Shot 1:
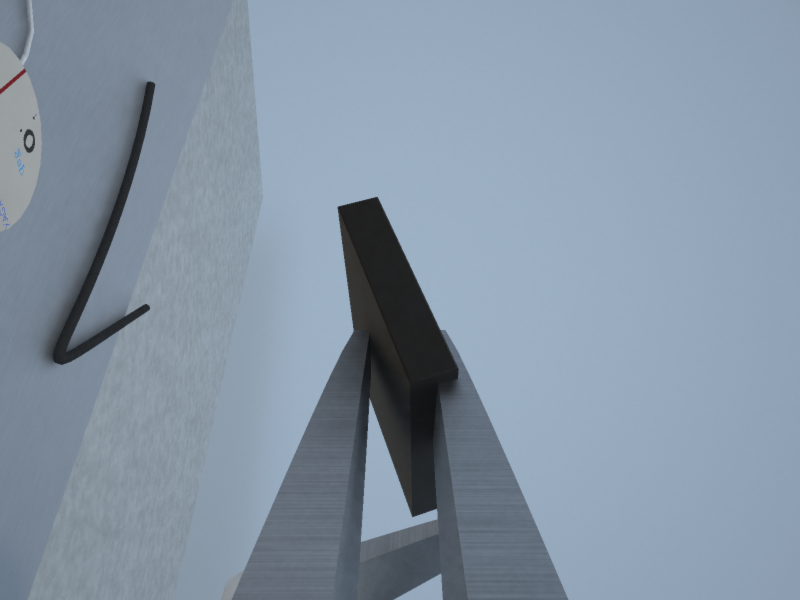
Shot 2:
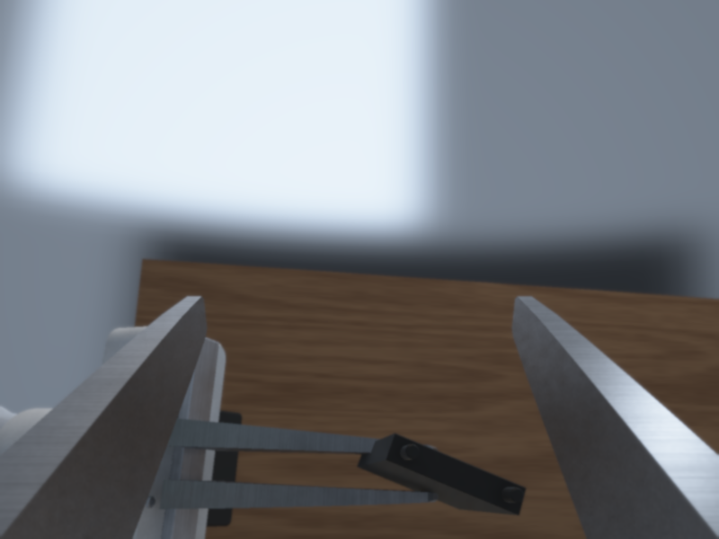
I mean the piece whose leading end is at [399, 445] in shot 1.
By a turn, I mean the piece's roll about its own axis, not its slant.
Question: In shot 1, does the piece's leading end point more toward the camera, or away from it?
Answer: Away
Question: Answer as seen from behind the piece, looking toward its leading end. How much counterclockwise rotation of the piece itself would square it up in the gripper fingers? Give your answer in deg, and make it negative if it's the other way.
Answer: -19
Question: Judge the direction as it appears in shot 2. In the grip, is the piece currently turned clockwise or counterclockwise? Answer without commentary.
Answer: Clockwise
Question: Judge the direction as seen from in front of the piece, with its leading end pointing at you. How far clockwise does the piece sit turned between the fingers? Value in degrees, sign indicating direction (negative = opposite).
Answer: 19
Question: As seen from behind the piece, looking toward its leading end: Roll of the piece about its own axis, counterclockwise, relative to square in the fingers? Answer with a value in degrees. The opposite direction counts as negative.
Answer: 19
